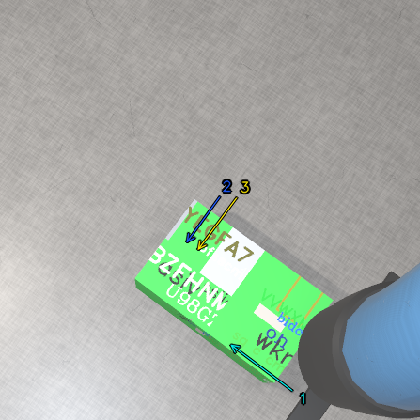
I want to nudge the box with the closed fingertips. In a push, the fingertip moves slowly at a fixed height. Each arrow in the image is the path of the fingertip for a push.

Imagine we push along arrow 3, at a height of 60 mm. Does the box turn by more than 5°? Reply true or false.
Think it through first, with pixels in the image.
The push goes from (236, 197) to (198, 248).
In the image, it goes mostly down.
The center of mass is at (229, 293). Projected to the push's height, it's at (232, 290).
The push's line passes left of the center of mass.
Pushing down, left of the center of mass, turns it counterclockwise.
Answer: true
